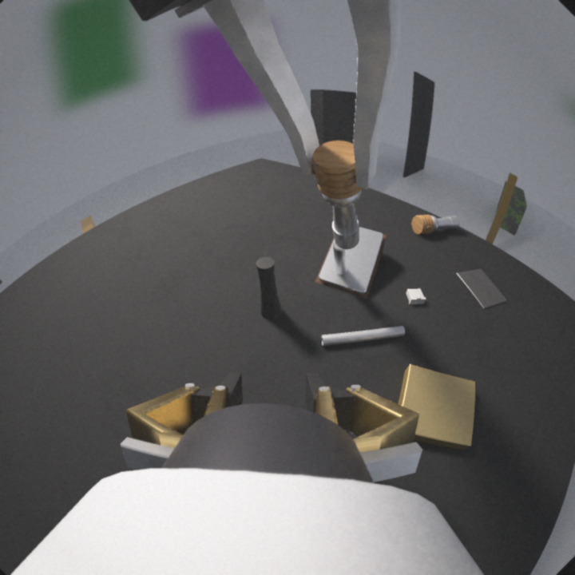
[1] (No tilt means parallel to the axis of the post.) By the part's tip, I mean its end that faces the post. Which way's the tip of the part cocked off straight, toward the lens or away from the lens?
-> Away
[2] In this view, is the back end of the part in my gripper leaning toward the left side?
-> Yes
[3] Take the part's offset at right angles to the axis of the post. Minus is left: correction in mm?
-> -7 mm
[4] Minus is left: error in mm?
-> 7 mm
